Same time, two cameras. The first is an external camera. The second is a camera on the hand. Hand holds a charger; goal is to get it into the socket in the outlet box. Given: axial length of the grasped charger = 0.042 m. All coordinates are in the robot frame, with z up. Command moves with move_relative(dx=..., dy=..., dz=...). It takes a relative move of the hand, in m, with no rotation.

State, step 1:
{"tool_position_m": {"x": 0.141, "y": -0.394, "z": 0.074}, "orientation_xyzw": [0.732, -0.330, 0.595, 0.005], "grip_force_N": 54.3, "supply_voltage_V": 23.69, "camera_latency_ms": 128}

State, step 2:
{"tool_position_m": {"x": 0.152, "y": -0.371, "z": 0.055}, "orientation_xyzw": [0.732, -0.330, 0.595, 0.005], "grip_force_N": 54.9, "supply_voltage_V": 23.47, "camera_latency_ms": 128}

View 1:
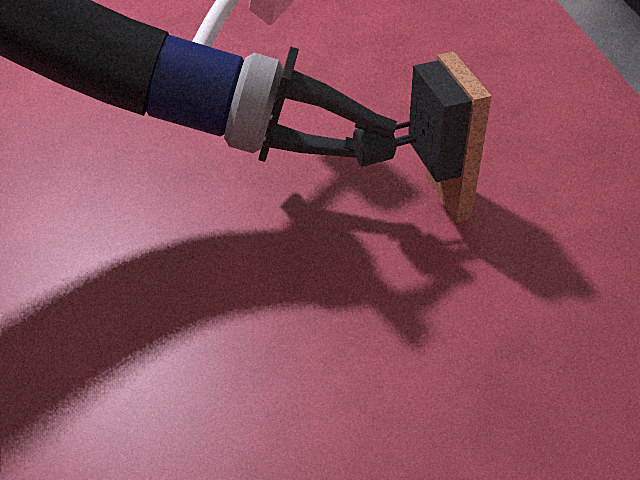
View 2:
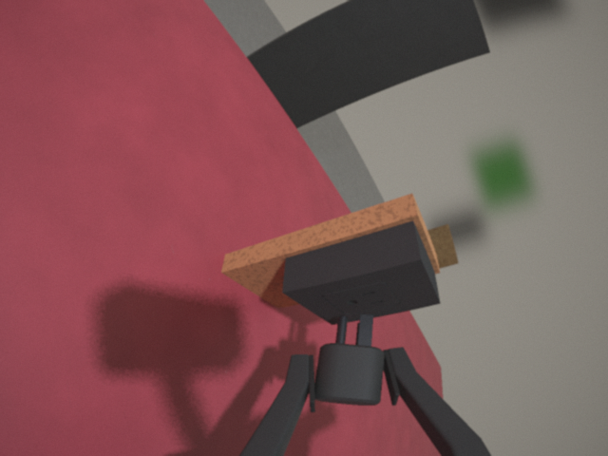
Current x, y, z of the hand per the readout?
{"x": 0.152, "y": -0.371, "z": 0.055}

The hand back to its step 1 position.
move_relative(dx=-0.011, dy=-0.023, dz=0.019)

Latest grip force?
54.9 N
